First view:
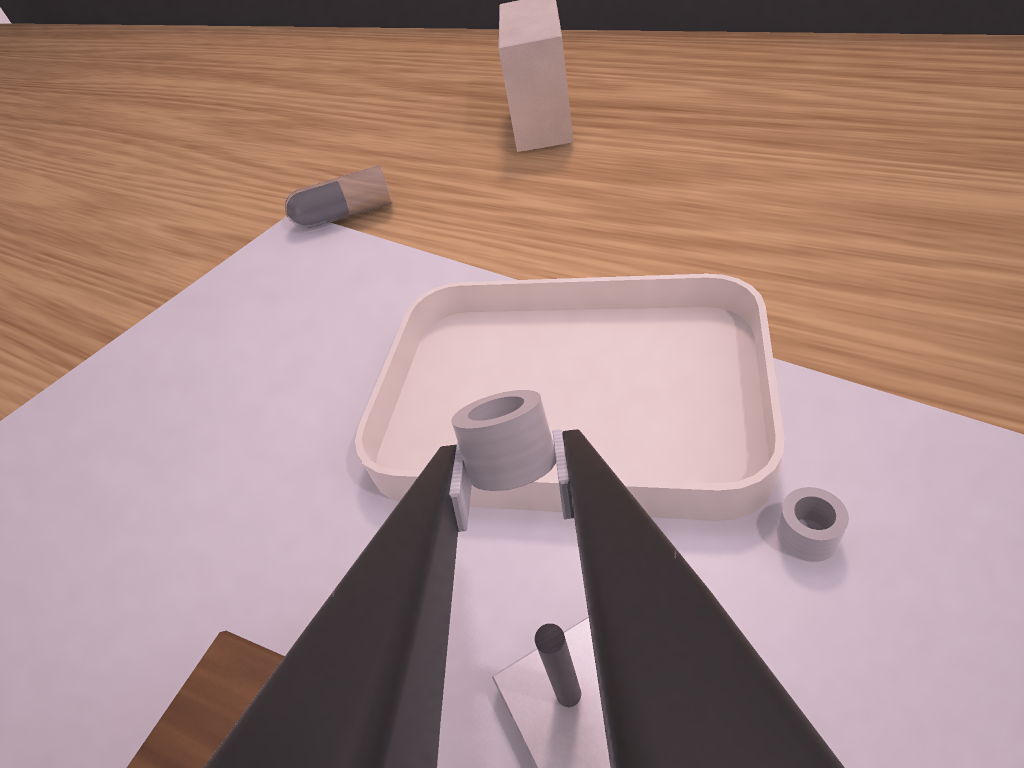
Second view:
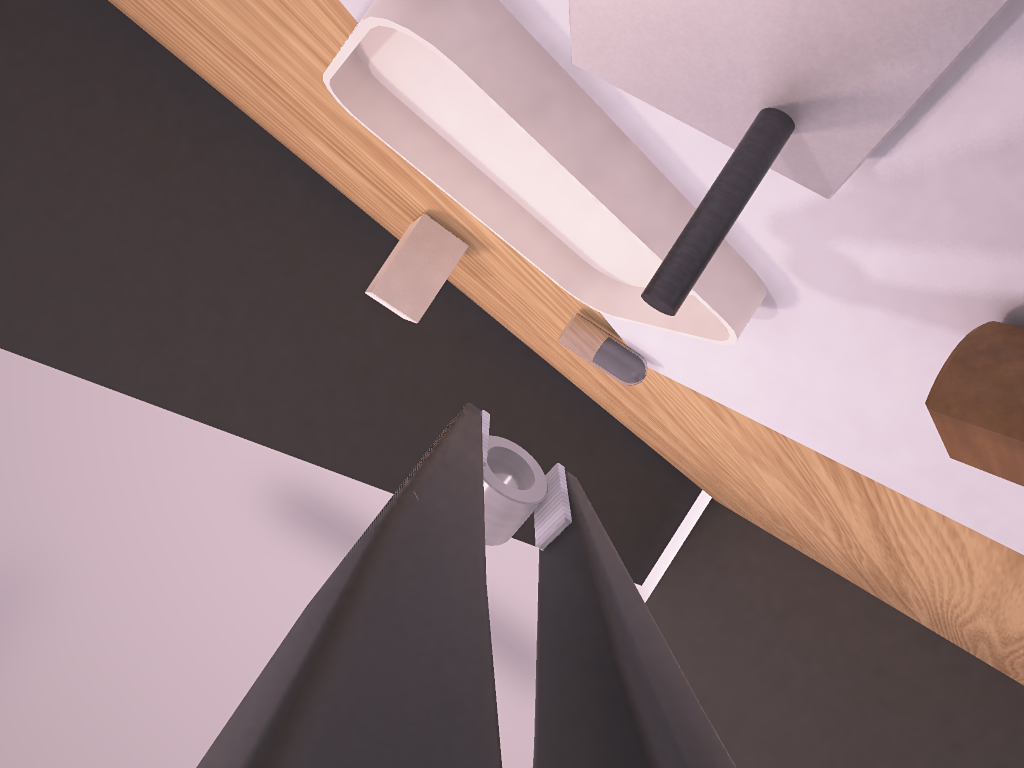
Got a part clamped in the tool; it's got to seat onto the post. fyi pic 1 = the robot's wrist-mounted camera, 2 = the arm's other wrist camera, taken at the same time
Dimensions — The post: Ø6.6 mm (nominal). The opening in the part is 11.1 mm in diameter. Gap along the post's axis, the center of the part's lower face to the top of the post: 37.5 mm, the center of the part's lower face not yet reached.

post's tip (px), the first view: [549, 638]
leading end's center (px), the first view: [513, 469]
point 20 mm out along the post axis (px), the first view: [536, 598]
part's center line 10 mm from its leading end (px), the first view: [500, 422]
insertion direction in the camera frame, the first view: [0.17, 0.67, 0.72]
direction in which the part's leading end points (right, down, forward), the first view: [0.26, 0.92, 0.29]
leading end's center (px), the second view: [510, 467]
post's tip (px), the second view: [657, 304]
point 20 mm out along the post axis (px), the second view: [593, 405]
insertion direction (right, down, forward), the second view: [0.55, -0.84, 0.04]
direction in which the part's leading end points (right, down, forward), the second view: [0.52, -0.72, -0.46]
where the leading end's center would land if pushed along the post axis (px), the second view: [615, 306]
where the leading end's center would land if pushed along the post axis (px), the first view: [541, 560]

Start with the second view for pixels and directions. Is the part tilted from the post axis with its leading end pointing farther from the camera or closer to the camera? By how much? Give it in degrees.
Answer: closer, 29°

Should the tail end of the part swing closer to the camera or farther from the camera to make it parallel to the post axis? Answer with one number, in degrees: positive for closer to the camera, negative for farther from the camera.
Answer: +29

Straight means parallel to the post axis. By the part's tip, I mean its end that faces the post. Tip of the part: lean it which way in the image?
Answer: Left

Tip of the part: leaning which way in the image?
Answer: Right

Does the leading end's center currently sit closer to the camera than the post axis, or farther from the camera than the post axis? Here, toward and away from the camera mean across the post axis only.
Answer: farther

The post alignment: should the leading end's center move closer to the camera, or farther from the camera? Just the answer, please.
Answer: closer

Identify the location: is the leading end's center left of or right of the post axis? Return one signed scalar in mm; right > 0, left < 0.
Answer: -6.3

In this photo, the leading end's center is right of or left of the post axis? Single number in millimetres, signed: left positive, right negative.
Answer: +6.3
